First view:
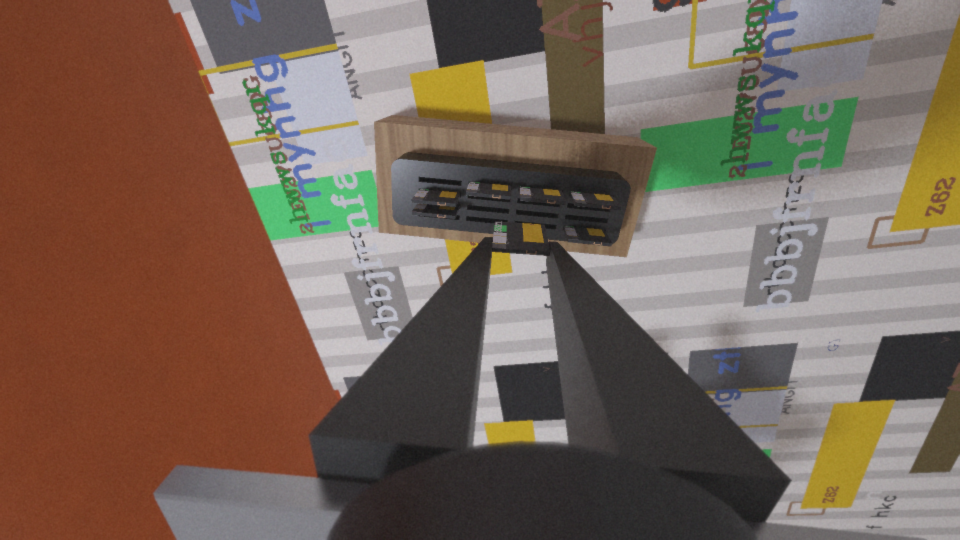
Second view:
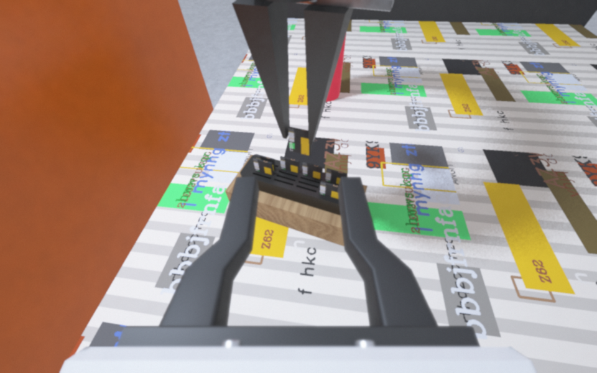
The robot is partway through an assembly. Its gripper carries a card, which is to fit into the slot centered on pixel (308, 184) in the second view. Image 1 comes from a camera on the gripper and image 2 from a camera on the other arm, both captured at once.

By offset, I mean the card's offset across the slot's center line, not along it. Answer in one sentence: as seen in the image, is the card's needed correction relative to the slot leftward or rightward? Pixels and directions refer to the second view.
Its needed correction is rightward.
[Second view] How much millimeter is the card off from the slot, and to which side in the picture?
9 mm to the left
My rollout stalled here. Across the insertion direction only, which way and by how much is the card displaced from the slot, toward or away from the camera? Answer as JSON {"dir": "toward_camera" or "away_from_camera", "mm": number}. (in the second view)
{"dir": "away_from_camera", "mm": 11}
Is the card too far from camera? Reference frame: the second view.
Yes
